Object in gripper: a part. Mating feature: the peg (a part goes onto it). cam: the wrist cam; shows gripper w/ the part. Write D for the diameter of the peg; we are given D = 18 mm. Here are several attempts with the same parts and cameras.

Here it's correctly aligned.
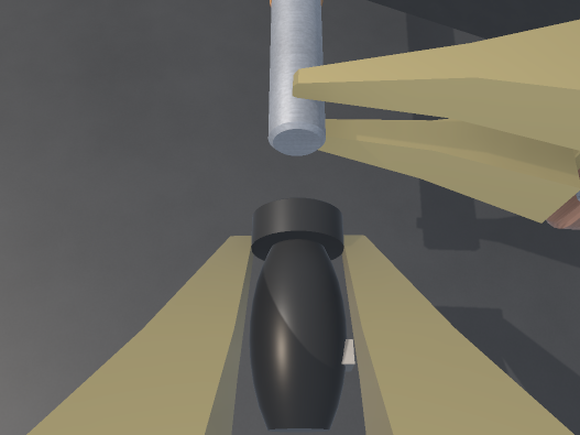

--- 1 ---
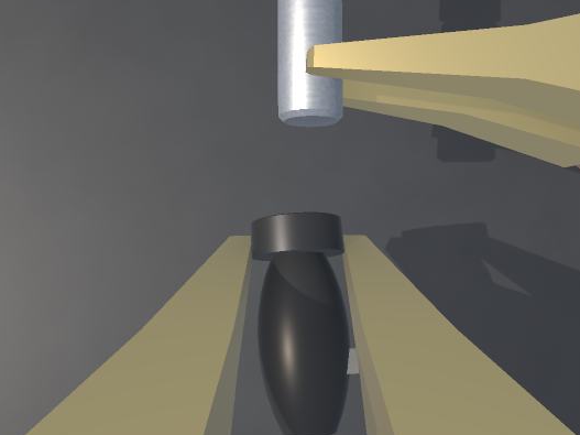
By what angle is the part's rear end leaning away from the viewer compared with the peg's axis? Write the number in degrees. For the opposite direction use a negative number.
-9.6

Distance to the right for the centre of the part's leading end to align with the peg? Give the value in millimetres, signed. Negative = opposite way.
+4
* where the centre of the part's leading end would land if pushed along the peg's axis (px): (295, 125)

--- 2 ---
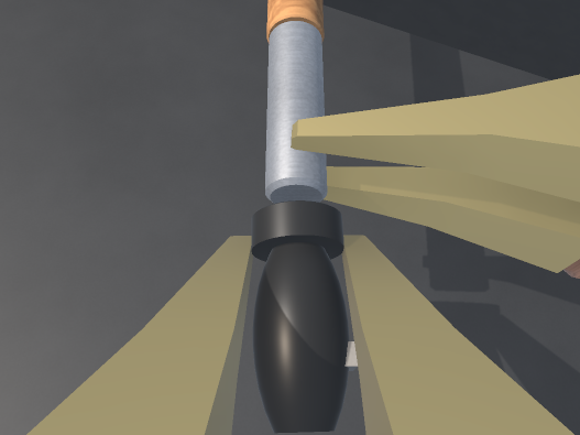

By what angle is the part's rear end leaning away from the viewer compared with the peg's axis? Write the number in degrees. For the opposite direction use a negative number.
+3.3

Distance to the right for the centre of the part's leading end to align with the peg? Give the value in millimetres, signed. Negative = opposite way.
0
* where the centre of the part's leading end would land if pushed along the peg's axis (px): (296, 202)

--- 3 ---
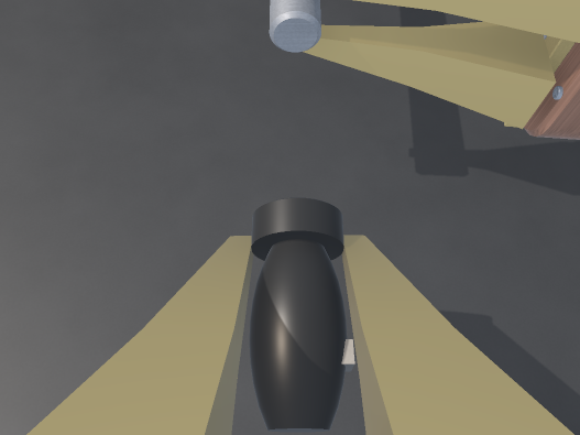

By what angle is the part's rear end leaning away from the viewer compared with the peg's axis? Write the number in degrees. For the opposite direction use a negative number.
+2.6

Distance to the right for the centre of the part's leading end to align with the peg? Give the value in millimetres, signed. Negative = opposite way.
0
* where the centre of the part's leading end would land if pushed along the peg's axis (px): (295, 48)

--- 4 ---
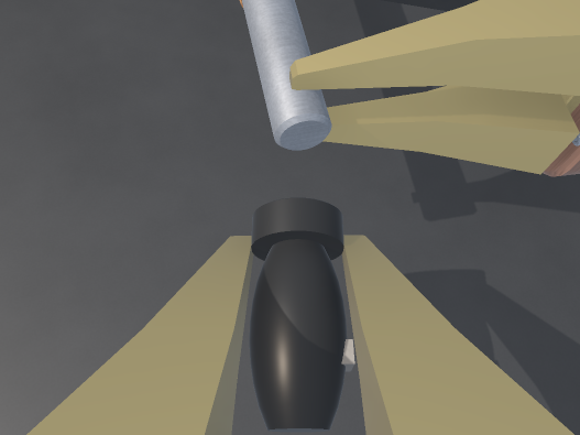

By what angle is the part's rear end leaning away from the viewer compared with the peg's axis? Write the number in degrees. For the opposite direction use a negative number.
-1.7

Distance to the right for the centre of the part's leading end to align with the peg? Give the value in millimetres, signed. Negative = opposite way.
+8
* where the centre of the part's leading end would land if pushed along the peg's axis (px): (280, 148)

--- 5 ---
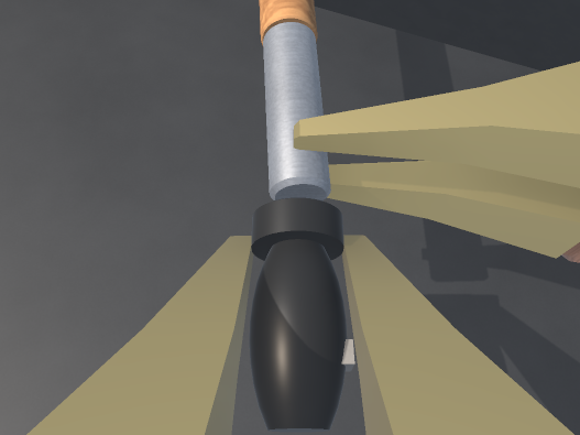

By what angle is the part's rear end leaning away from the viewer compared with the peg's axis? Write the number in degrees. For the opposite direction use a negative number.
-0.2

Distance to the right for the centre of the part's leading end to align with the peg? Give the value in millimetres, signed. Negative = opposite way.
+1
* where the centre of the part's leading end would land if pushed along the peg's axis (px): (296, 200)

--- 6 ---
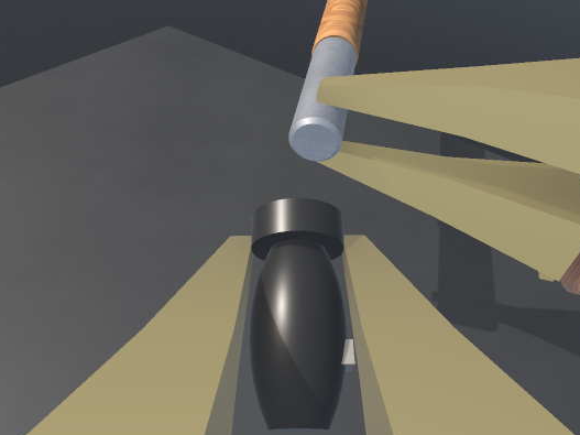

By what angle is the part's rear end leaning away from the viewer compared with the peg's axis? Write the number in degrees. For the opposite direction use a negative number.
+18.3
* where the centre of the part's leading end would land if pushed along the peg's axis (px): (313, 147)

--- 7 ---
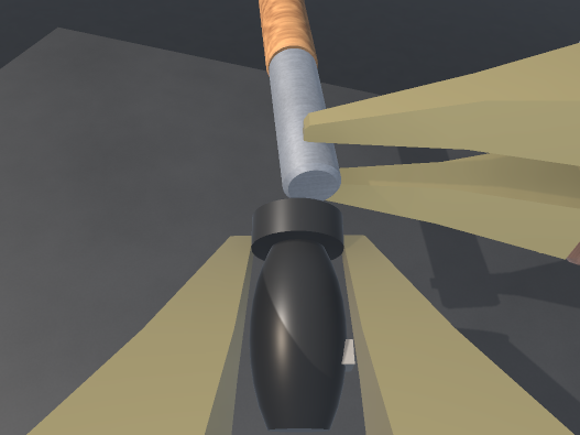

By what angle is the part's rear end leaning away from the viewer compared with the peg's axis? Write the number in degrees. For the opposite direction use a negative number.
+12.2

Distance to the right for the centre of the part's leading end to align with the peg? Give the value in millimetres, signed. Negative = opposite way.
+6
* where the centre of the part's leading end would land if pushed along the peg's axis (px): (293, 190)
